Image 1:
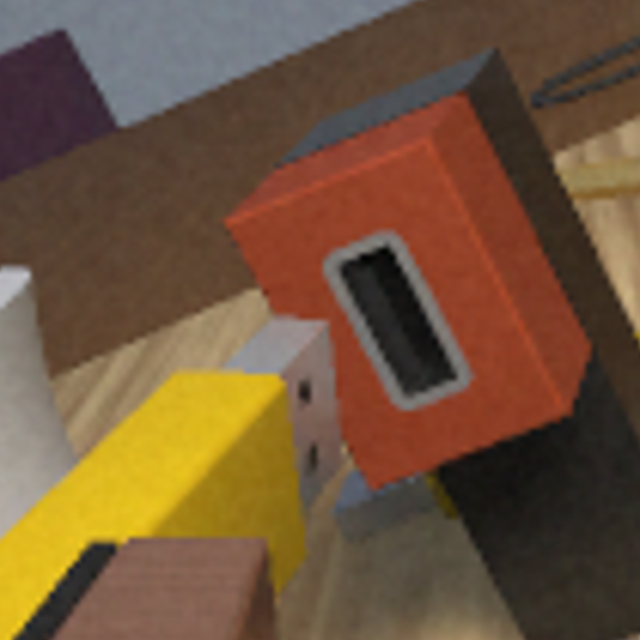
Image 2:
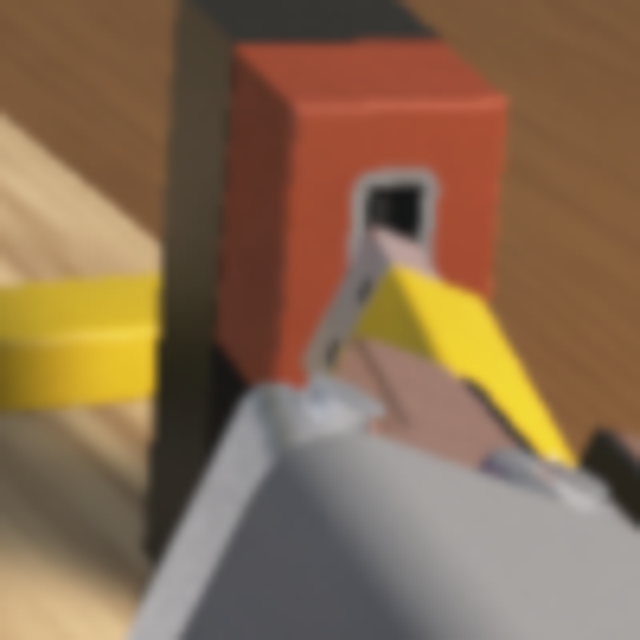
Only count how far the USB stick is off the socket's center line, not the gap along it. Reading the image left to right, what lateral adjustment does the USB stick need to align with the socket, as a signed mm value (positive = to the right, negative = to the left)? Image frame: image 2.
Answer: +5.4 mm
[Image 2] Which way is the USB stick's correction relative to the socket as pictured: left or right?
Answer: Right
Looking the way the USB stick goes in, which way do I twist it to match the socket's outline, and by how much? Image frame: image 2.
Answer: Counterclockwise, 22.5°
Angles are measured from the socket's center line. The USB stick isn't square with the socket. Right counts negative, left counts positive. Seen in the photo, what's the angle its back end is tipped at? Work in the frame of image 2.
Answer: 7.9°
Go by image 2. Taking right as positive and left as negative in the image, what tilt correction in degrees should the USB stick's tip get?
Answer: -7.9°
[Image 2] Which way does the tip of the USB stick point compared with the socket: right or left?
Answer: Right
